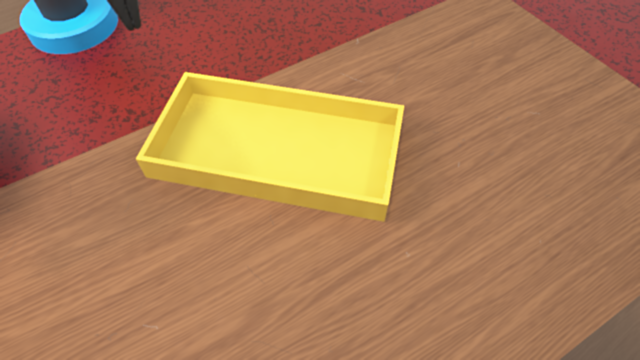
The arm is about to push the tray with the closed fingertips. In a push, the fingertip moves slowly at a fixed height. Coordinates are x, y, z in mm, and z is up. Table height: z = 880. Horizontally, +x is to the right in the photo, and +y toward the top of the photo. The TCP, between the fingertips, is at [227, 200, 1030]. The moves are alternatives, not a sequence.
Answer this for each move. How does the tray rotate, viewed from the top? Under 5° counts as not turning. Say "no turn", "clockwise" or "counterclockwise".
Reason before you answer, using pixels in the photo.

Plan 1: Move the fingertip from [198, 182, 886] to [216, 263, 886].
Center of mass: [277, 145]
Path: [154, 199] to [194, 120]
Looking along the push, its line passes 78 mm left of the center of mass.
Pushing on the left turns it clockwise.
Answer: clockwise

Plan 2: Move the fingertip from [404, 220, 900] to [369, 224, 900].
Center of mass: [277, 145]
Path: [418, 148] to [374, 144]
Looking along the push, its line passes 2 mm left of the center of mass.
That leaves almost no lever to turn it.
Answer: no turn

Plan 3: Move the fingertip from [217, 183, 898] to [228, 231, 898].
Center of mass: [277, 145]
Path: [175, 190] to [199, 140]
Looking along the push, its line passes 60 mm left of the center of mass.
Pushing on the left turns it clockwise.
Answer: clockwise

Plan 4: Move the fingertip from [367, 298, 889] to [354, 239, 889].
Center of mass: [277, 145]
Path: [365, 88] to [353, 138]
Looking along the push, its line passes 61 mm left of the center of mass.
Pushing on the left turns it clockwise.
Answer: clockwise

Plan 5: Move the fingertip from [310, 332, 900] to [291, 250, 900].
Center of mass: [277, 145]
Path: [302, 55] to [278, 121]
Looking along the push, its line passes 2 mm right of the center of mass.
That leaves almost no lever to turn it.
Answer: no turn

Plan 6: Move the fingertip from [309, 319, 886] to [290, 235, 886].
Center of mass: [277, 145]
Path: [302, 76] to [277, 145]
The line of the push goes through the center of mass.
That leaves almost no lever to turn it.
Answer: no turn

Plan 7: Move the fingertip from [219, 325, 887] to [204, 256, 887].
Center of mass: [277, 145]
Path: [206, 71] to [178, 125]
Looking along the push, its line passes 89 mm right of the center of mass.
Pushing on the right turns it counterclockwise.
Answer: counterclockwise

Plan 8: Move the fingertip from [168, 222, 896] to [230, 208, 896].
Center of mass: [277, 145]
Path: [123, 151] to [198, 164]
Looking along the push, its line passes 39 mm right of the center of mass.
Pushing on the right turns it counterclockwise.
Answer: counterclockwise
